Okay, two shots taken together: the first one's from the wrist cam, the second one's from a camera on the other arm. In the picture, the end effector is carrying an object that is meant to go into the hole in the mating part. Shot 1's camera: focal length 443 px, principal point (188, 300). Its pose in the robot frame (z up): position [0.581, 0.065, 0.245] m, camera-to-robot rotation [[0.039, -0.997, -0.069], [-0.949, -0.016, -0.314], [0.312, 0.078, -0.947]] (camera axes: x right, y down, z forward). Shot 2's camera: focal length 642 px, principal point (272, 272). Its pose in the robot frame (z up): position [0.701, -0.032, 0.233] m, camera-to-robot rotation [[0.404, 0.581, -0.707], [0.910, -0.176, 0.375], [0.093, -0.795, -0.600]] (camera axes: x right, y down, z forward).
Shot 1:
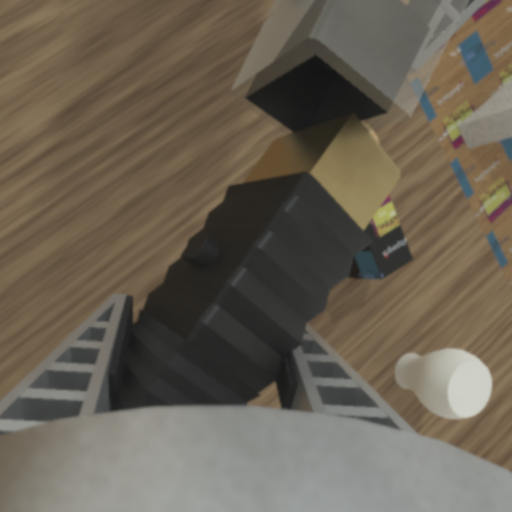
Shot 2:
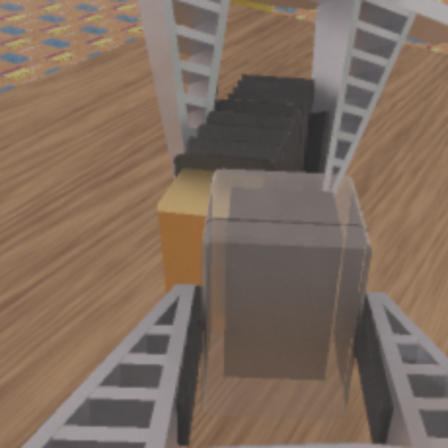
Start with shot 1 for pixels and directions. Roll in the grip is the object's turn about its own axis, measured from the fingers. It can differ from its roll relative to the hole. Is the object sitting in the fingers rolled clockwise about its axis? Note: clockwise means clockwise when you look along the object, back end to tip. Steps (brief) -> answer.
Across its tip, its midline runs from (311, 126) to (355, 177)
Square in the fingers, that would run from (304, 132) to (363, 173)
So it's rolled about 24° clockwise
Answer: Yes
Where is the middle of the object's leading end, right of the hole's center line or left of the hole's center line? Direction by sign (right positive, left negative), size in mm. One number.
+9.6
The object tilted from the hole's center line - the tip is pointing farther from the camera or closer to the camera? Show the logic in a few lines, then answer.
If it were straight, the object would be seen about 67° from end-on
It's seen about 60° from end-on
Its back end leans 67 - 60 = 7° closer to the camera, so its tip points farther from the camera
Answer: Farther
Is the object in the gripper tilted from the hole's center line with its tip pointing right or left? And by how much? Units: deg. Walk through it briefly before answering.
Tip at (334, 152)
50 mm back along its center line: (207, 329)
If it were straight, that would be at (236, 347)
The difference has a component of 34.8 px left
At about 4.47 px/mm, that's 34.8 / 4.47 = 7.8 mm
Its back end leans asin(7.8 / 50) = 9° that way, so its tip points right
Answer: Right, 9 deg
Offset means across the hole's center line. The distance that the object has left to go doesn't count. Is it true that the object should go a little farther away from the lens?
No
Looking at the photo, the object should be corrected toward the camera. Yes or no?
Yes
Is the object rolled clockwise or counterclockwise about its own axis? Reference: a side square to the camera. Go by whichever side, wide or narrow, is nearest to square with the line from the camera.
Clockwise
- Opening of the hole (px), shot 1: (308, 104)
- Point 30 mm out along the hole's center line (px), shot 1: (243, 235)
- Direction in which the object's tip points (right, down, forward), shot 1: [0.58, -0.81, 0.09]
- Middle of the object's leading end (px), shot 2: (205, 276)
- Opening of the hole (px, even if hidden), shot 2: (277, 259)
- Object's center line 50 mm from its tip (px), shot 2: (258, 167)
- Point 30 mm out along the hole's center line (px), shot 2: (275, 190)
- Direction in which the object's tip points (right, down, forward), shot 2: [-0.19, 0.55, -0.81]
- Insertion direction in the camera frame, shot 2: [0.01, 0.53, -0.85]
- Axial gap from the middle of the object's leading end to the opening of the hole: 2.2 mm
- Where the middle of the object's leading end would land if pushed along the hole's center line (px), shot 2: (204, 282)
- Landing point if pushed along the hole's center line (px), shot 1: (338, 144)
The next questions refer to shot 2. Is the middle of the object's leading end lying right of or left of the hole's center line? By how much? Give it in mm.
Left, 13.4 mm
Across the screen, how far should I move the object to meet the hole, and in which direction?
13.4 mm to the right
